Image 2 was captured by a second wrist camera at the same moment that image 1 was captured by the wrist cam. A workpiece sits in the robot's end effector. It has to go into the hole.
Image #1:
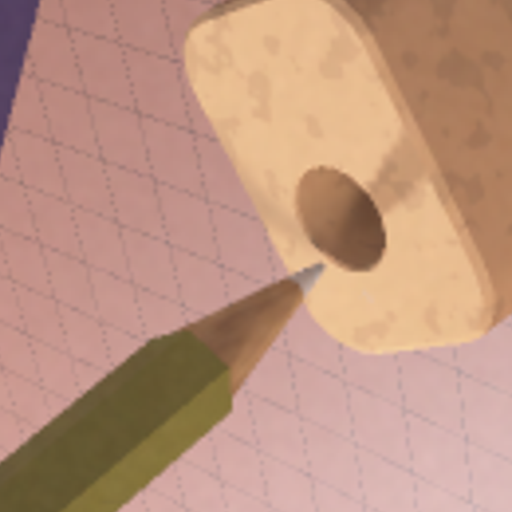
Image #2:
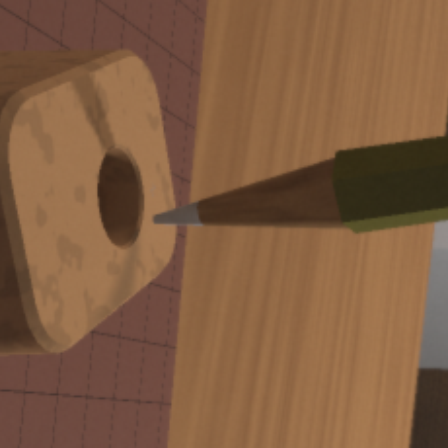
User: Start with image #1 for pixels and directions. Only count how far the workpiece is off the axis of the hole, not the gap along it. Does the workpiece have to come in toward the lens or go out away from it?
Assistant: in
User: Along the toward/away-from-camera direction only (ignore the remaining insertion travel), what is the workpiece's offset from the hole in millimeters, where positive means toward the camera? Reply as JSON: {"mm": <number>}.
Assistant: {"mm": -4.6}
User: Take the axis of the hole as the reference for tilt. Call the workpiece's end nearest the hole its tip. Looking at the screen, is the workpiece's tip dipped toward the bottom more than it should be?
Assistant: No
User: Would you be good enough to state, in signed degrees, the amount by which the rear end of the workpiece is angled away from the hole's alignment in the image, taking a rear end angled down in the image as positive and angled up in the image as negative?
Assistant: +3°
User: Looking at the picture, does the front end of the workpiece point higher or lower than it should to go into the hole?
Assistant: higher
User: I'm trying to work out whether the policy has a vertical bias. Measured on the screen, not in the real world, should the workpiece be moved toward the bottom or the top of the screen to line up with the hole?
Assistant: Top
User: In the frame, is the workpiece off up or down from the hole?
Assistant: down
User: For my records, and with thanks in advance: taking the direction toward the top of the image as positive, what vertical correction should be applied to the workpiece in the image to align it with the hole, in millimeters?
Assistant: +2.7 mm
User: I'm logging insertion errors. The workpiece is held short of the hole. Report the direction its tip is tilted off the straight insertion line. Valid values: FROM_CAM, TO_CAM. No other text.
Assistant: FROM_CAM
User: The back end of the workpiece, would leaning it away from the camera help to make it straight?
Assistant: Yes
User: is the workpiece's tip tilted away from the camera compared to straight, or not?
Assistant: yes
